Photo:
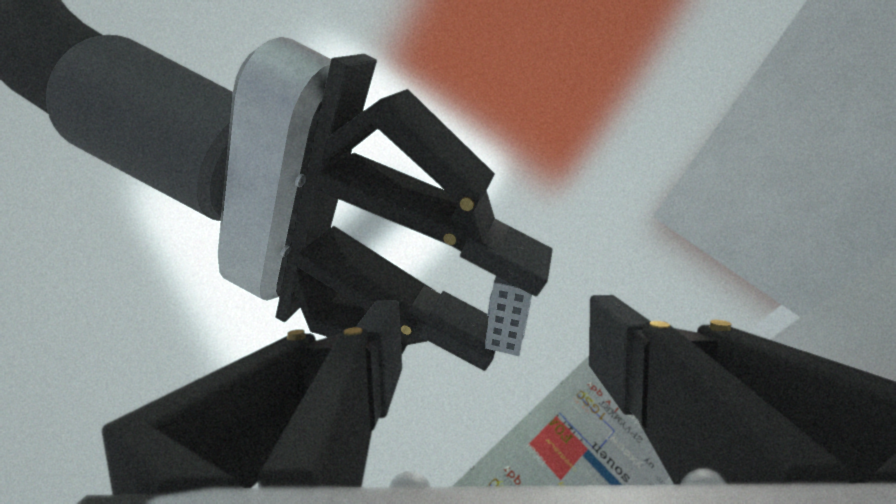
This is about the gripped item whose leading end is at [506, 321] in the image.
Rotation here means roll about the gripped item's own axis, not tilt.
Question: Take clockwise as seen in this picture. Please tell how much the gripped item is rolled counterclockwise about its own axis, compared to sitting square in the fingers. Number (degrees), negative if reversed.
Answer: 19
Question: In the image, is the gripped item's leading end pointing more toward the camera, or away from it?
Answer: Toward
